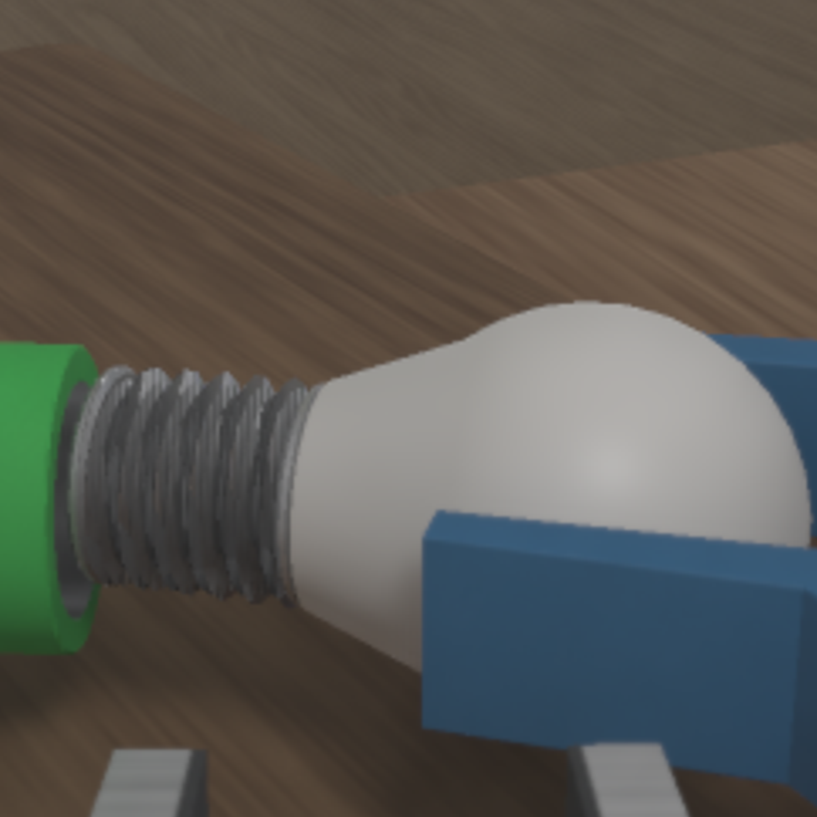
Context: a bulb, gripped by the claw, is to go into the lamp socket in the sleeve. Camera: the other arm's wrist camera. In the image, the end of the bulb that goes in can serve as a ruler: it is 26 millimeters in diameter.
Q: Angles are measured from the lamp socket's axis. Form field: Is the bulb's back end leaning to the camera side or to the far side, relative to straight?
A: The back end leans 9° to the camera side.

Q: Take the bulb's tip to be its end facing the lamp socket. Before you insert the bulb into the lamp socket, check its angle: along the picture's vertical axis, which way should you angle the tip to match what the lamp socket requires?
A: Down

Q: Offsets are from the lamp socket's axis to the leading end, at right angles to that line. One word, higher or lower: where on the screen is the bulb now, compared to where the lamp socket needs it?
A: higher
